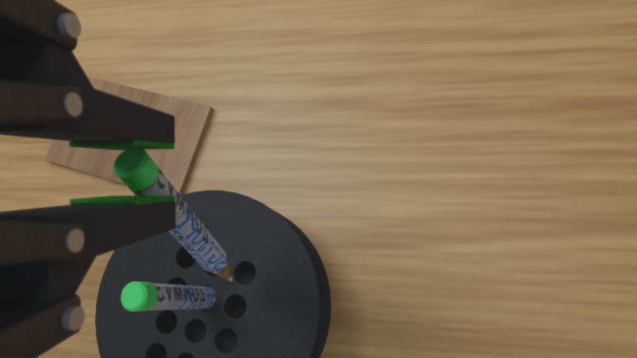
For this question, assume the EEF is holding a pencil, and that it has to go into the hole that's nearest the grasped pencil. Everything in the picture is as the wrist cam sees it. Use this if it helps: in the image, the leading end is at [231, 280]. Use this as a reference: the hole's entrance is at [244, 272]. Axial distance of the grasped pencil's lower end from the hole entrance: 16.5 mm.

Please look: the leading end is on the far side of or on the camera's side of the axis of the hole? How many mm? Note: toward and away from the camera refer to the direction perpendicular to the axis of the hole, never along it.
Camera's side, 1 mm
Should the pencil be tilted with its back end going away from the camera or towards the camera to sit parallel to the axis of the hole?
Towards
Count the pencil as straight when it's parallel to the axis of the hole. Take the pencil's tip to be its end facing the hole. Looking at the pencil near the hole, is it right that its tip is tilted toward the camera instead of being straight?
Yes
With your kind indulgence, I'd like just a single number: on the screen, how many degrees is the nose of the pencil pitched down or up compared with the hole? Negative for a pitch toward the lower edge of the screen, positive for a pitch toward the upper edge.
-19°
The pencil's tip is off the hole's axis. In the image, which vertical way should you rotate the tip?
Up
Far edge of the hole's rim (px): [233, 271]
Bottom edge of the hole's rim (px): [242, 284]
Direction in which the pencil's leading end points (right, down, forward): [0.17, 0.55, 0.82]
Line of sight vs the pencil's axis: 30°
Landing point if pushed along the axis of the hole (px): [245, 281]
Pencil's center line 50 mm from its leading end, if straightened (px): [174, 274]
